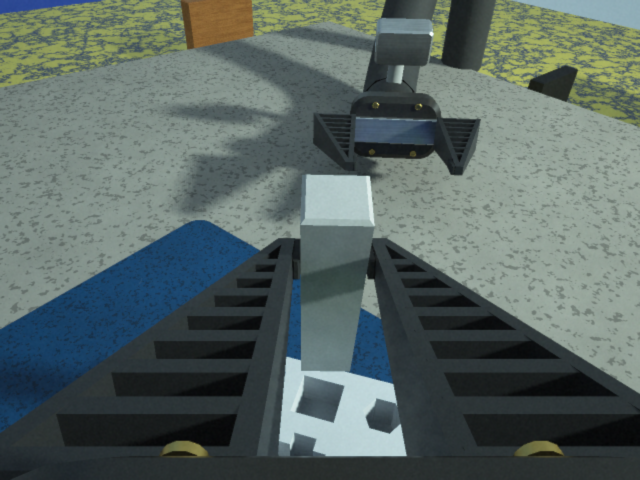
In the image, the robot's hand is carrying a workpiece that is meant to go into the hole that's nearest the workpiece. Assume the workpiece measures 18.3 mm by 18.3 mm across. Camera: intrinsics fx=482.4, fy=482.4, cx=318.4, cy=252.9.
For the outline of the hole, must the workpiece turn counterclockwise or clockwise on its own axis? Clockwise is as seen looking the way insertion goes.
clockwise
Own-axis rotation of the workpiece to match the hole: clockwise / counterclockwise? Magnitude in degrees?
16° clockwise
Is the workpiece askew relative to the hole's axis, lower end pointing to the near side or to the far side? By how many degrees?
11° to the far side
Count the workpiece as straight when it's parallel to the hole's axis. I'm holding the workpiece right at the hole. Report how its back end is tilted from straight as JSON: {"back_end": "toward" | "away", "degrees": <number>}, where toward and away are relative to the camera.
{"back_end": "toward", "degrees": 11}
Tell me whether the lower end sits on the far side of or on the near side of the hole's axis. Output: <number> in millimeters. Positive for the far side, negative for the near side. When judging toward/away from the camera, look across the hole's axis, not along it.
0
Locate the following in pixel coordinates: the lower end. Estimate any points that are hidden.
[325, 350]
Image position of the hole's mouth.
[318, 397]
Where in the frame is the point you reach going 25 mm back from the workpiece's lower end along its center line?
[327, 316]
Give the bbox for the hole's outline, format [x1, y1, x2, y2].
[290, 375, 344, 422]
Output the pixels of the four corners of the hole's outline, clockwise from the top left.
[303, 375], [344, 385], [333, 422], [290, 410]
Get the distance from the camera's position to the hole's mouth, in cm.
21.8 cm
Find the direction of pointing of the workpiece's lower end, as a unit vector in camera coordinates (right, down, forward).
[-0.03, 0.63, 0.77]
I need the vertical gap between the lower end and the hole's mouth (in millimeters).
33
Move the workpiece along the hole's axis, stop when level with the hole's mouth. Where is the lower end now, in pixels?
[322, 399]
